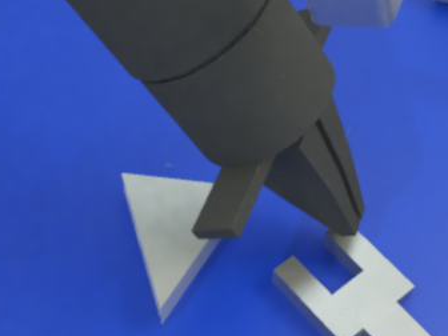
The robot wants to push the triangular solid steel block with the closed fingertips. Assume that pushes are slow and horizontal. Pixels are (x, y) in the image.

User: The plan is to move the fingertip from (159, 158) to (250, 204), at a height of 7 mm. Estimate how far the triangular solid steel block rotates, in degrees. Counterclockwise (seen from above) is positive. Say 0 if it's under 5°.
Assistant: -17
